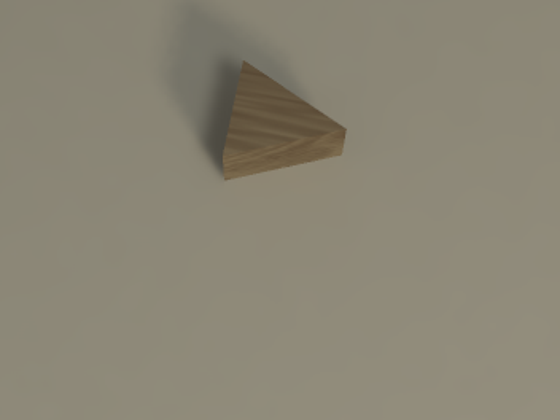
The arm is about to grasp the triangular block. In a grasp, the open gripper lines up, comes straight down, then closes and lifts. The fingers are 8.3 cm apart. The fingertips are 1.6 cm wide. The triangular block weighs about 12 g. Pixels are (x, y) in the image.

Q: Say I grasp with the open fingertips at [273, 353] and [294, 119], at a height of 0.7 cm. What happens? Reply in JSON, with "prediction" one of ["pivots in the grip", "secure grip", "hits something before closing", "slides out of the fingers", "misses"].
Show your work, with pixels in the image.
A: Way in: a finger hits the triangular block at [274, 92].
Answer: {"prediction": "hits something before closing"}
